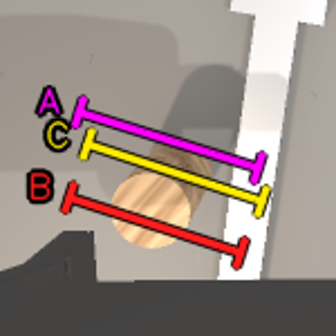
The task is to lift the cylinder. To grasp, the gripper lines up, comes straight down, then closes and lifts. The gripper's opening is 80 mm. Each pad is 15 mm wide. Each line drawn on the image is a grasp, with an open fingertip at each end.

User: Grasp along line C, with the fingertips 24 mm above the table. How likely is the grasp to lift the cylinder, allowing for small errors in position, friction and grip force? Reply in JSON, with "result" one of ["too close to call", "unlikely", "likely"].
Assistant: {"result": "likely"}
